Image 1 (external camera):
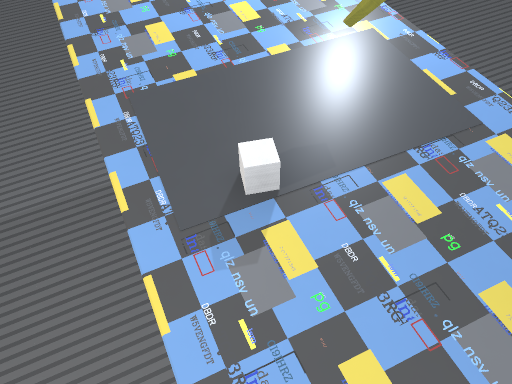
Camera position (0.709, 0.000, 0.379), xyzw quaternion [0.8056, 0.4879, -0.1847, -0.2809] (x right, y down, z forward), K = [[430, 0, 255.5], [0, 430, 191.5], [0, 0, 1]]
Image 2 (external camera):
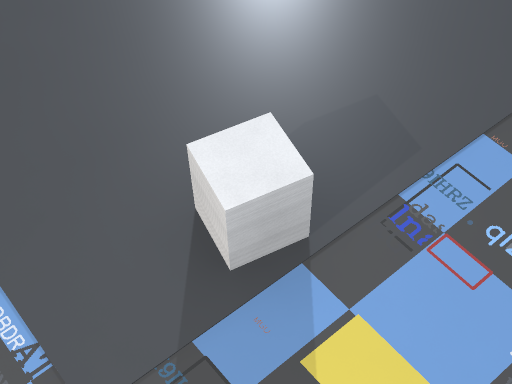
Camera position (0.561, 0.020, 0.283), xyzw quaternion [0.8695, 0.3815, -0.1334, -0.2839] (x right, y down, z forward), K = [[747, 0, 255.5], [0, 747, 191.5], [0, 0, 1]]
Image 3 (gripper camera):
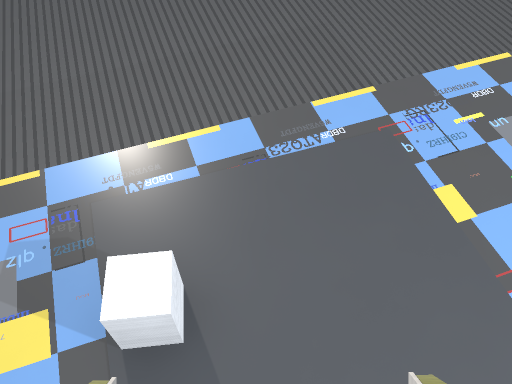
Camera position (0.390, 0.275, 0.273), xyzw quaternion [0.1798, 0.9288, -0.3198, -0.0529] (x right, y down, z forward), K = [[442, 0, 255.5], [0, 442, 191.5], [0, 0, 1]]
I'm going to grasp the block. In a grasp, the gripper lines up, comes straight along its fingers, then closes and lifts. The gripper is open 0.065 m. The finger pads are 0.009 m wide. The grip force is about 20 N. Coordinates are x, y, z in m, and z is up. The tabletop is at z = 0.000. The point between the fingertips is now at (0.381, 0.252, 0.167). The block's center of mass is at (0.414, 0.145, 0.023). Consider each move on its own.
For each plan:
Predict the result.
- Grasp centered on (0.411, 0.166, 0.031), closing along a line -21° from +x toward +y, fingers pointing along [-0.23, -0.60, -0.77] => A finger catches its edge, and pushes it aside.
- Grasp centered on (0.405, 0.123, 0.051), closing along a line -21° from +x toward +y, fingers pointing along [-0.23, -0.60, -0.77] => The fingers miss it, and close on air.
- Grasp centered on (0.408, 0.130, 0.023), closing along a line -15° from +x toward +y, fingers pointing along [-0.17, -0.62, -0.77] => It's held firmly, and lifts cleanly.
